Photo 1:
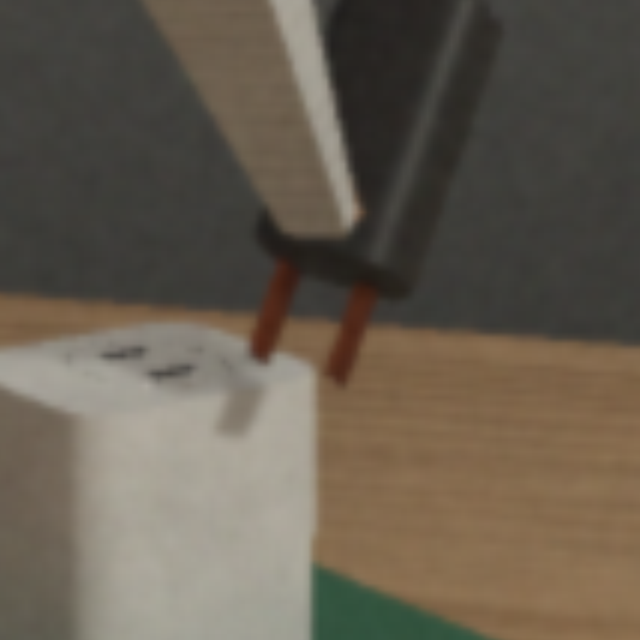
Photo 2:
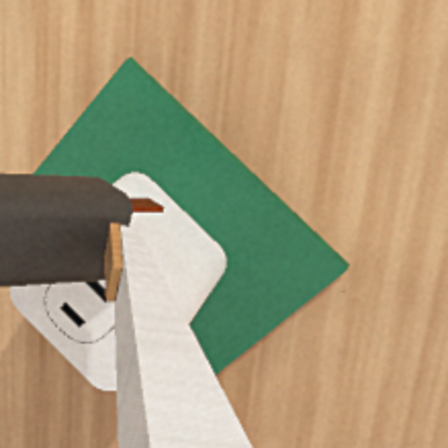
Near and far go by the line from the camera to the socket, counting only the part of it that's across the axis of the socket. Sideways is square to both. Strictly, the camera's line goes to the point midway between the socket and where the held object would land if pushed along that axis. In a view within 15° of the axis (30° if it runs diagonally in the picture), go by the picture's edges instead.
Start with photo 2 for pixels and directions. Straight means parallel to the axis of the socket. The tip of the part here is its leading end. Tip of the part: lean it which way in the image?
Left
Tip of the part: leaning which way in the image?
Right
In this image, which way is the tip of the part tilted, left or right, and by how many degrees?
Right, 30 degrees
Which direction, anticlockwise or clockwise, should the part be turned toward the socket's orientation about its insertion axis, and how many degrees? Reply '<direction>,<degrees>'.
clockwise,29
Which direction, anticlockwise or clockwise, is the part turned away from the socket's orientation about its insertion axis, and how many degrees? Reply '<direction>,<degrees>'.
anticlockwise,29
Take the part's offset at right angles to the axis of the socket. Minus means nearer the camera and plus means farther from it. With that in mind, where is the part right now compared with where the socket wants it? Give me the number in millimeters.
-35.1 mm
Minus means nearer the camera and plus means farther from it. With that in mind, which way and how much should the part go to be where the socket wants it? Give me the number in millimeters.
+35.1 mm
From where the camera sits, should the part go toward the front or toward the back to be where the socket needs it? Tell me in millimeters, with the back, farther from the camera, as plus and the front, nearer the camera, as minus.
+35.1 mm
